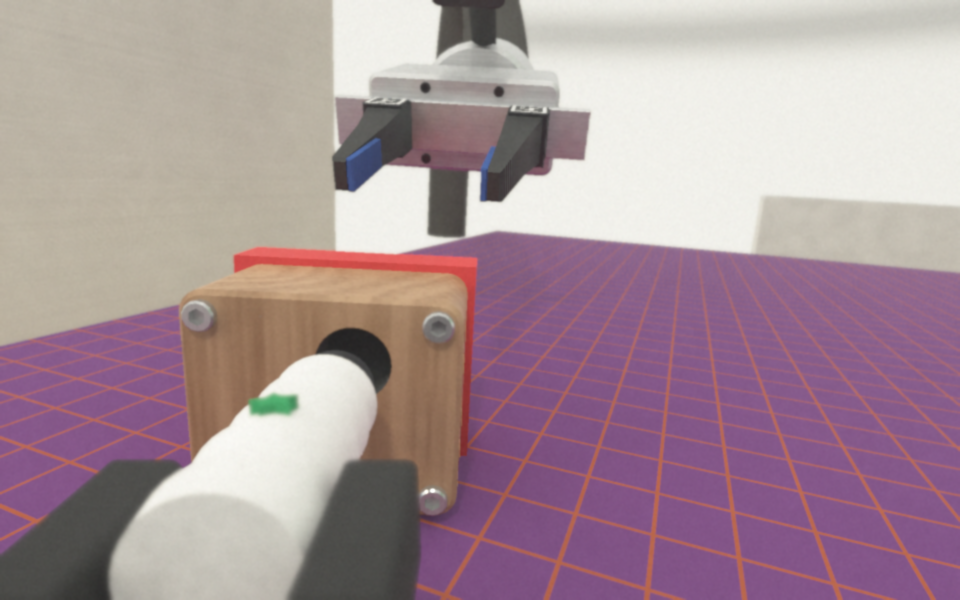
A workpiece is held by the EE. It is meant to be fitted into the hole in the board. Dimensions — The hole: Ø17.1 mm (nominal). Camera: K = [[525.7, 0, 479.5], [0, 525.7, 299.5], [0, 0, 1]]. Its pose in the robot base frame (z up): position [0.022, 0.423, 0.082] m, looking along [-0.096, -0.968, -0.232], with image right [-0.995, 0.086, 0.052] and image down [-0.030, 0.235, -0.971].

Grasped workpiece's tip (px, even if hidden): (336, 387)
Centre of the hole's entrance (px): (353, 364)
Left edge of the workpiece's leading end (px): (299, 388)
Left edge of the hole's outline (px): (314, 364)
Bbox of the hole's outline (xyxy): [314, 327, 391, 400]
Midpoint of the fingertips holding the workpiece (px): (270, 510)
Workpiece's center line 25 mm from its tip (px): (303, 437)
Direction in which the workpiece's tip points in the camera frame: [-0.08, -0.14, 0.99]
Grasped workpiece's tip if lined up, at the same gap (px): (336, 389)
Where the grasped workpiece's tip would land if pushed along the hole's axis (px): (353, 362)
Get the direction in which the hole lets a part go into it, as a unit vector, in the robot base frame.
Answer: [-0.08, -1.00, 0.00]
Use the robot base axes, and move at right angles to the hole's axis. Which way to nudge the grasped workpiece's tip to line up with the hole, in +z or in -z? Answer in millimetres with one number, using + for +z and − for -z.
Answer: -0.6
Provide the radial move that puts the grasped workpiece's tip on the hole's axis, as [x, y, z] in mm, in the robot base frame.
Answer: [0.0, 0.0, -0.6]
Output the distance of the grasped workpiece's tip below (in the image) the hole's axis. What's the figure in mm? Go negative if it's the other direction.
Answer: -0.6
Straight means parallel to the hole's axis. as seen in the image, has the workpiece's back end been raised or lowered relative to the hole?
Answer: it's been raised.
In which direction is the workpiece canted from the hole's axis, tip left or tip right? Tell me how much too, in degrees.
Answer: 4 degrees left
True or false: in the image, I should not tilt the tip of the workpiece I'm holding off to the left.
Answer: True
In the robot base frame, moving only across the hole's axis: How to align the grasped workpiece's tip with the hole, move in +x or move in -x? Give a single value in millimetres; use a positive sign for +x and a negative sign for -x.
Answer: 0.0
